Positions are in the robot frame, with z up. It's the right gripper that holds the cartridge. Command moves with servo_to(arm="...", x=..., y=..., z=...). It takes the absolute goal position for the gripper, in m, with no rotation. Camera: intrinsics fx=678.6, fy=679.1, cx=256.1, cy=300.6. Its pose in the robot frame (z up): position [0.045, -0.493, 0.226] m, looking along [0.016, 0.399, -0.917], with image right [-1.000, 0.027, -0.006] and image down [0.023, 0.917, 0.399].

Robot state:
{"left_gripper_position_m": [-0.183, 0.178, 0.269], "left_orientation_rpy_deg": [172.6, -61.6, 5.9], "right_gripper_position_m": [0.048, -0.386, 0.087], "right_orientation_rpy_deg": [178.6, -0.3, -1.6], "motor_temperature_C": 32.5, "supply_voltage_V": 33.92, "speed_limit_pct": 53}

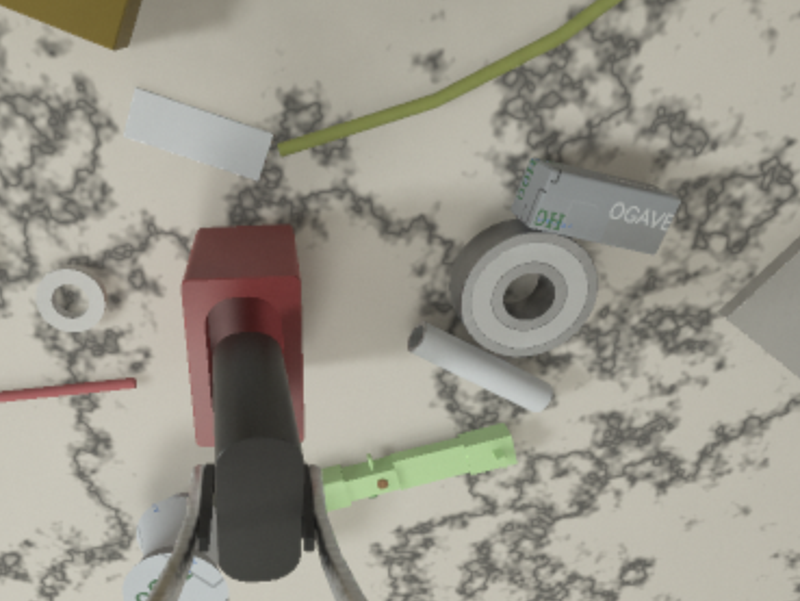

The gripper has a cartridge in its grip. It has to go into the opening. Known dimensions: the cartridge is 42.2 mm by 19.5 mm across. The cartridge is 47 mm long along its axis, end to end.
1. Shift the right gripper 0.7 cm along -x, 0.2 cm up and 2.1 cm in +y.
servo_to(arm="right", x=0.041, y=-0.365, z=0.089)

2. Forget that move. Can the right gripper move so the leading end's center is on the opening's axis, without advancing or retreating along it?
servo_to(arm="right", x=0.049, y=-0.390, z=0.087)
